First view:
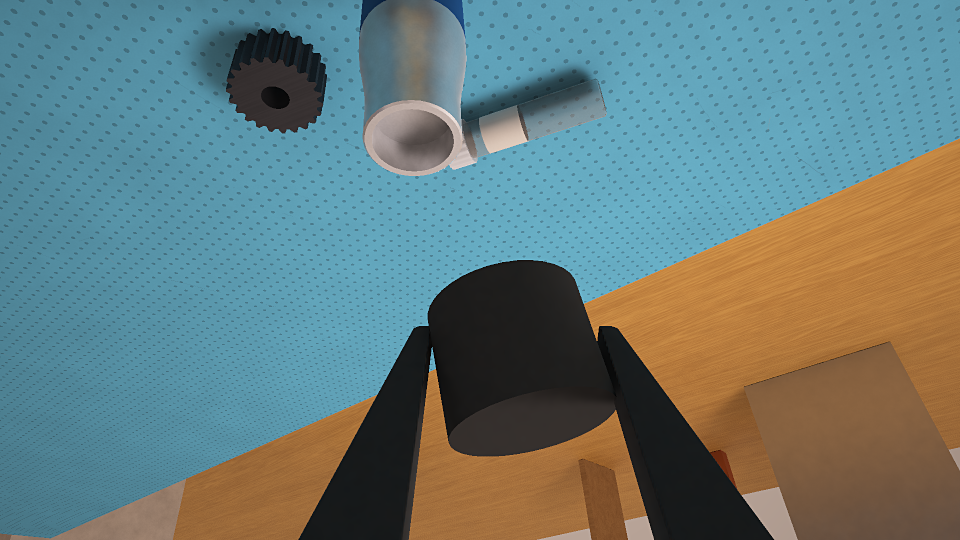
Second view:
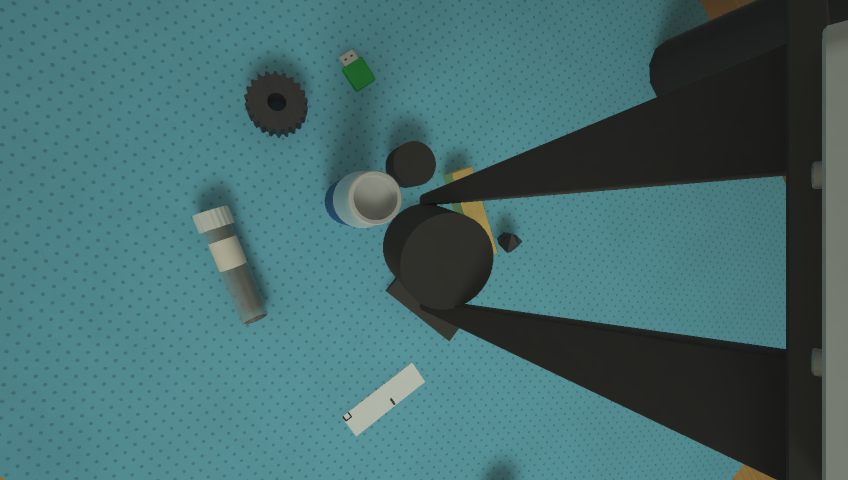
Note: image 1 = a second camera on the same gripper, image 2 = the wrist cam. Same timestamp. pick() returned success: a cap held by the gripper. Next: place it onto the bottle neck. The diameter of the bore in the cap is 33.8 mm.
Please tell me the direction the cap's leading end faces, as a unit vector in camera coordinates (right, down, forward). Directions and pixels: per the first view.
[-0.20, -0.80, 0.56]
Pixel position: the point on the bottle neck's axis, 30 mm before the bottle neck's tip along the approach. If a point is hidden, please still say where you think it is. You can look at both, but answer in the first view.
(413, 211)
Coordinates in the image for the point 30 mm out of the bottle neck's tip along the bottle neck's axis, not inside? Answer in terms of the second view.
(387, 196)
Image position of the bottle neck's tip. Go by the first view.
(413, 142)
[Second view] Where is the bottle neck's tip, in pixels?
(375, 197)
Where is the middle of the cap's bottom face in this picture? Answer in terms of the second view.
(423, 245)
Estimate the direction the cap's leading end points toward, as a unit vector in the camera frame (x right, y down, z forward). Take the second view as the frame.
[-0.30, -0.20, 0.93]
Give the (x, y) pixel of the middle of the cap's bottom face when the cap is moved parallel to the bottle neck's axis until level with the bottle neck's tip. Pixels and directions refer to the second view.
(388, 236)
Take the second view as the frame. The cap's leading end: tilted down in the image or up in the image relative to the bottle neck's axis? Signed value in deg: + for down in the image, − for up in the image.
-7
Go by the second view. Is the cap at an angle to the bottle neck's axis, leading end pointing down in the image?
no
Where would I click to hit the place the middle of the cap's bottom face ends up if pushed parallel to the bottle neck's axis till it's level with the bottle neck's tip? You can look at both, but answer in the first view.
(483, 119)
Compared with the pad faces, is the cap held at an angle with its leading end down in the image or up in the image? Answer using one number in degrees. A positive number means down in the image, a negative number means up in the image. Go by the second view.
-11
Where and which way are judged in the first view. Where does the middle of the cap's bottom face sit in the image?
(502, 305)
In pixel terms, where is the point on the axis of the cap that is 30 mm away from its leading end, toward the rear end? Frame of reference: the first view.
(532, 421)
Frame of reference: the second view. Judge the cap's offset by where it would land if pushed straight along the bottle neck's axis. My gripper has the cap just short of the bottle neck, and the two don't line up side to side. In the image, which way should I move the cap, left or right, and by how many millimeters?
Left, 8 mm
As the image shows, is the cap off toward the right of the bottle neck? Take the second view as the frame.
Yes
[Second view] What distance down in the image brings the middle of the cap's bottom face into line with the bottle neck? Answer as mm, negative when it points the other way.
-23
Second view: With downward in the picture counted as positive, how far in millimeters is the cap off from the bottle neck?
+23 mm
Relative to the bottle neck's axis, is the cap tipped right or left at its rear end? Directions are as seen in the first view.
right
